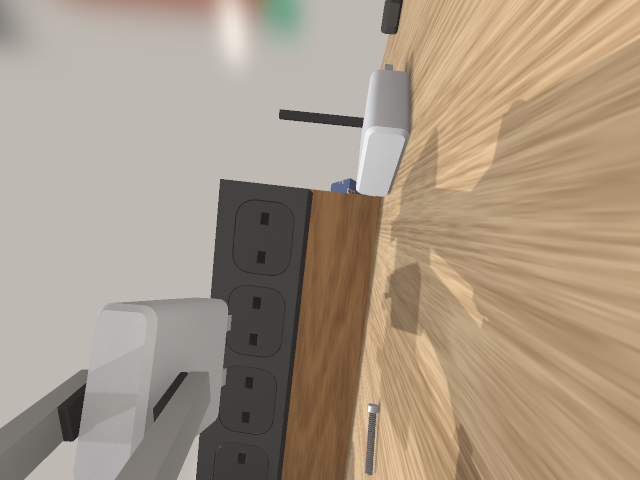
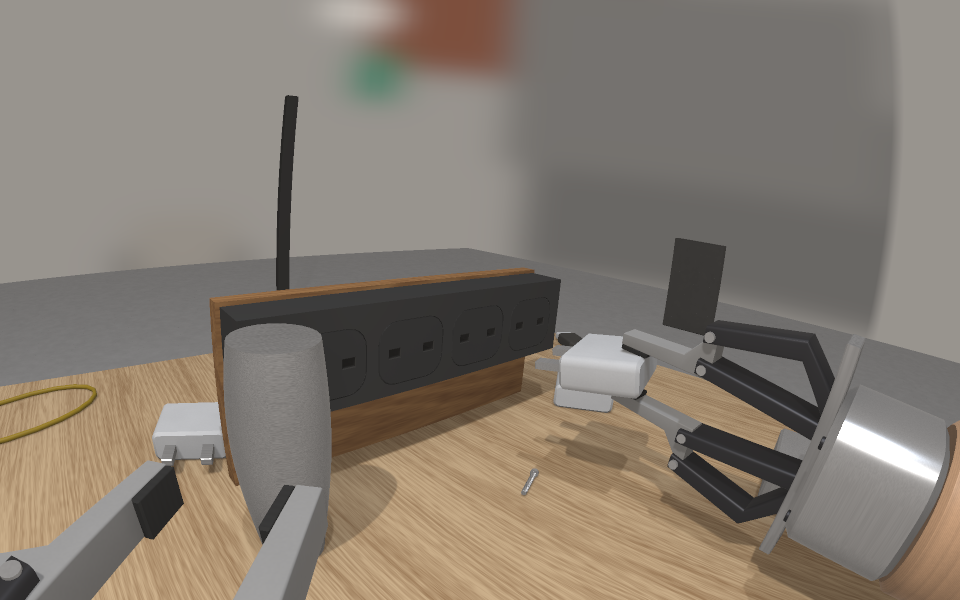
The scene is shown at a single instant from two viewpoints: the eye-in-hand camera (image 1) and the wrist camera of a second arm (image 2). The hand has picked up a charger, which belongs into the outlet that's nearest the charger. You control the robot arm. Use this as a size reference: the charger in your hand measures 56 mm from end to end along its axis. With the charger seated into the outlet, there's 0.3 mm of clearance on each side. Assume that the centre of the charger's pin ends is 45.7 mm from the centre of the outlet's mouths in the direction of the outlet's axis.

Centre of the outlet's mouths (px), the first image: (255, 321)
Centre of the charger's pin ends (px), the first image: (224, 348)
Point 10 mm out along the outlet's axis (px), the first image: (249, 327)
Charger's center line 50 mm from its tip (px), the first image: (129, 388)
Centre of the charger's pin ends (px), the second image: (545, 356)
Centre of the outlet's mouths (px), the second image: (478, 335)
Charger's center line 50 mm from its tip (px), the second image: (638, 366)
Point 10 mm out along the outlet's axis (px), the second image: (491, 339)
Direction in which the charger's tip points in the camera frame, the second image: [-0.85, -0.05, 0.53]
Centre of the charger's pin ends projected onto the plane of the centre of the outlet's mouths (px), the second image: (483, 334)
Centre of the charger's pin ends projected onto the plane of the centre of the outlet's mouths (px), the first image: (255, 314)
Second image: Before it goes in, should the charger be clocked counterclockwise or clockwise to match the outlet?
clockwise
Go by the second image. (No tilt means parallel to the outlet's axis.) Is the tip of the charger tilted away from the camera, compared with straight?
No
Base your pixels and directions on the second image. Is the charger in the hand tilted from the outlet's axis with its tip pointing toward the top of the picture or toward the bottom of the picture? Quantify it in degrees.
Down, 12 degrees
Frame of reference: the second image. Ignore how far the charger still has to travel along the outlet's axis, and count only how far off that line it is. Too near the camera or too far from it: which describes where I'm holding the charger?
Too far from it.
